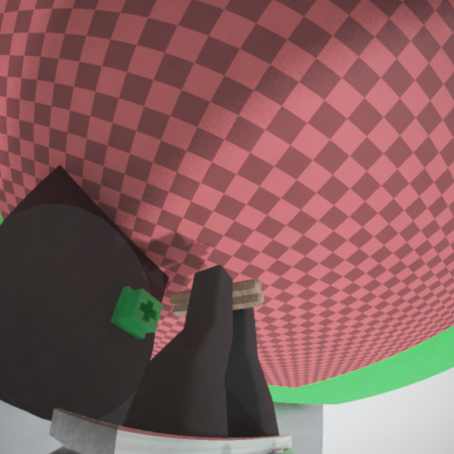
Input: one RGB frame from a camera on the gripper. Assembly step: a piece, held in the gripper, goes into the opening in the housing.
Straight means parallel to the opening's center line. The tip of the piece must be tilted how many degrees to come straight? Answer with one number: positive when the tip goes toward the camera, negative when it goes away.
-3°
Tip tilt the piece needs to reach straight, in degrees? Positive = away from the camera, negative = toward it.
+3°
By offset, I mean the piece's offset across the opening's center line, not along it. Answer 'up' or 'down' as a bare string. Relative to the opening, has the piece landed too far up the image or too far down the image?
up
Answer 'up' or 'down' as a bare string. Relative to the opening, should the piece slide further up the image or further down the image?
down
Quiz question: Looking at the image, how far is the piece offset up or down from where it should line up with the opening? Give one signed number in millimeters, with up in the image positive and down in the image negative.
+0.7 mm
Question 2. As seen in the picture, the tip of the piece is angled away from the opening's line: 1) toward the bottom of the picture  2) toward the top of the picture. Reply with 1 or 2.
2
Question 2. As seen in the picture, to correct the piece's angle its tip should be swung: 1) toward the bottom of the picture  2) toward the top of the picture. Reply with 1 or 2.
1
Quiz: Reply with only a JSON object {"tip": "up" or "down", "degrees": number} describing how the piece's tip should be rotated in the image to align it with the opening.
{"tip": "down", "degrees": 2}
